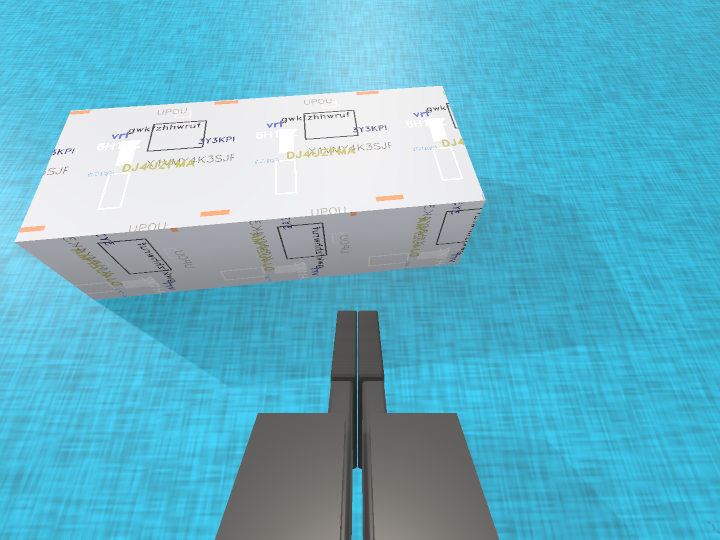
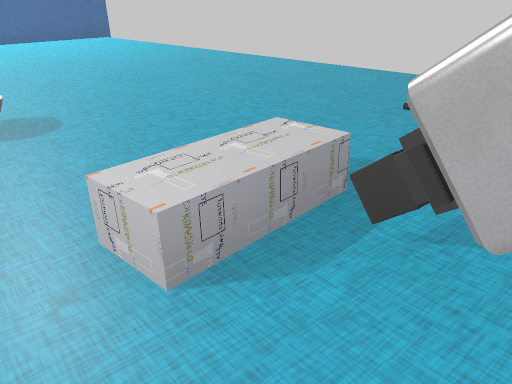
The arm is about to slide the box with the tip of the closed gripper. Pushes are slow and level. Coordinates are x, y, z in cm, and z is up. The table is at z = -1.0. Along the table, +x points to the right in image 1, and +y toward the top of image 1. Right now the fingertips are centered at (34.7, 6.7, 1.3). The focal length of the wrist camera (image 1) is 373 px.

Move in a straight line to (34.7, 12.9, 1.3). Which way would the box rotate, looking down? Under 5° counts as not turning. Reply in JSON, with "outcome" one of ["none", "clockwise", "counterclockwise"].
{"outcome": "counterclockwise"}

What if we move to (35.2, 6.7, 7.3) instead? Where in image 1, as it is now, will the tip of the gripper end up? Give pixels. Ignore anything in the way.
(388, 222)

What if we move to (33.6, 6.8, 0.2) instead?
(320, 357)

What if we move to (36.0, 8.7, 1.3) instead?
(396, 290)

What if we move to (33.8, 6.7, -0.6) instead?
(329, 368)
